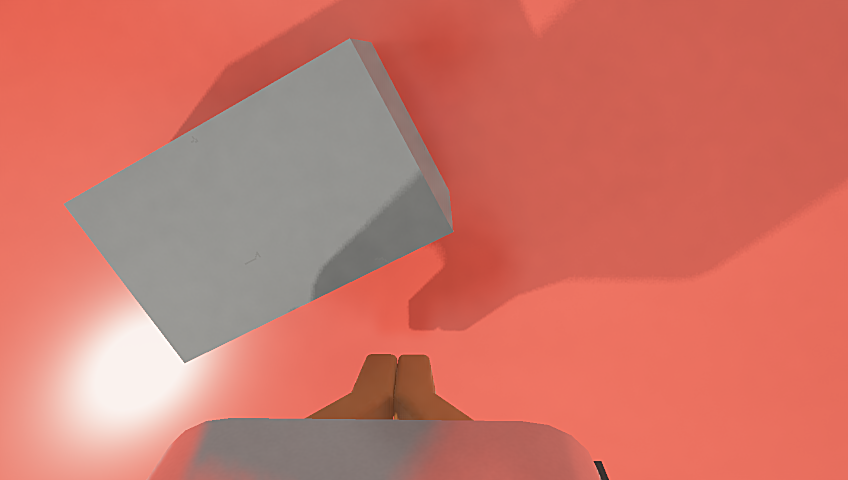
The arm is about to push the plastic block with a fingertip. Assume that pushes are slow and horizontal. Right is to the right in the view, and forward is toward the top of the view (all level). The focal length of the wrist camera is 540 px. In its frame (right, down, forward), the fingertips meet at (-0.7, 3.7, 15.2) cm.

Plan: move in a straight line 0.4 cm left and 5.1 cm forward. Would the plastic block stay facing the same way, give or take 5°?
No

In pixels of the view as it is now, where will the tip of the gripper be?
(377, 196)

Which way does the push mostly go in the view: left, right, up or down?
up

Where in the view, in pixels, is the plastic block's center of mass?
(281, 196)
